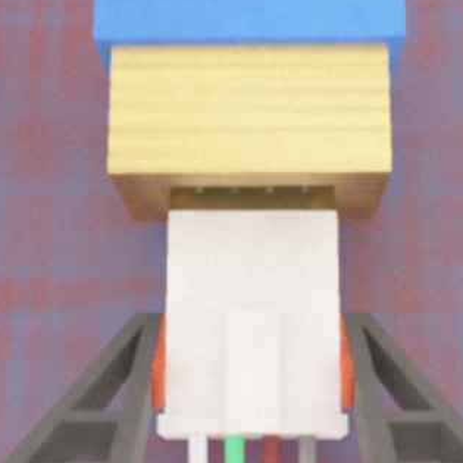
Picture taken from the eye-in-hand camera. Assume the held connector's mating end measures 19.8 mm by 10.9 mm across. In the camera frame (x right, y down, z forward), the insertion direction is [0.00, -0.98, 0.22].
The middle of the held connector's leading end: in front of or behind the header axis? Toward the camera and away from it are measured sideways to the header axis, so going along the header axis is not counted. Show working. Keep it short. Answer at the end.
Leading end at [252, 221], header at [251, 199]
Gap along the axis ≈ 1.0 mm
Pushed straight in, it lands at [252, 213]
Its miss has a component of 14.6 px away from the viewer
Scale that way ≈ 2.17 px/mm
Offset = 14.6 / 2.17 = 6.7 mm
Answer: Behind
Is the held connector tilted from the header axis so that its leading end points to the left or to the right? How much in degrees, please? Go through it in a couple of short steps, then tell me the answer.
Leading end at [252, 221]
20 mm back along its center line: [252, 384]
If it were straight, that would be at [252, 384]
The difference has a component of 0.0 px to the left
At about 8.42 px/mm, that's 0.0 / 8.42 = 0.0 mm
Its tail end leans asin(0.0 / 20) = 0° that way
Answer: 0 degrees
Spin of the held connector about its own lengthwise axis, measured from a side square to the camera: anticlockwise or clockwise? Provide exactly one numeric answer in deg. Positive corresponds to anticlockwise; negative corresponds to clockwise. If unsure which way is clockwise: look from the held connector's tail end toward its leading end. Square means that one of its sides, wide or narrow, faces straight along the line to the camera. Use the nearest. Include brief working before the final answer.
Across its leading end, its midline runs from [172, 221] to [333, 221]
Square to the camera, that would run from [172, 221] to [333, 221]
So it's rolled about 0°
Answer: 0
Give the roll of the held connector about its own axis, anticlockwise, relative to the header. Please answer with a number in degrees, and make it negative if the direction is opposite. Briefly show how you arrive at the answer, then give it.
Across its leading end, its midline runs from [172, 221] to [333, 221]
Matched to the header, that would run from [172, 222] to [333, 221]
So it's rolled about 1° clockwise
Answer: -1
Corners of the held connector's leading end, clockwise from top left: [168, 209], [336, 209], [330, 232], [175, 232]
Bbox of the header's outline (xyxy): [160, 185, 340, 211]
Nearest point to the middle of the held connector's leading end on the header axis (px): [251, 207]
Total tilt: 1 degree
